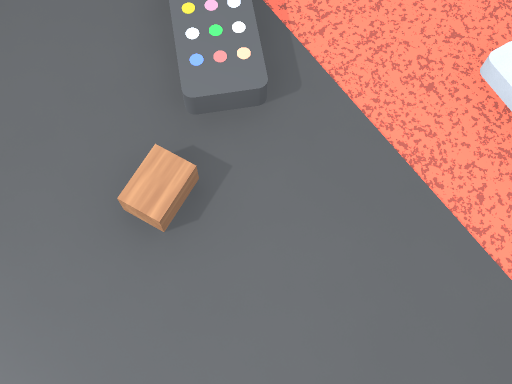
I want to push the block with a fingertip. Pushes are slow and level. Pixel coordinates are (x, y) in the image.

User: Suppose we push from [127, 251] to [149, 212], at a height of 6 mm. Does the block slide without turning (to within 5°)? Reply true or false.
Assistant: true
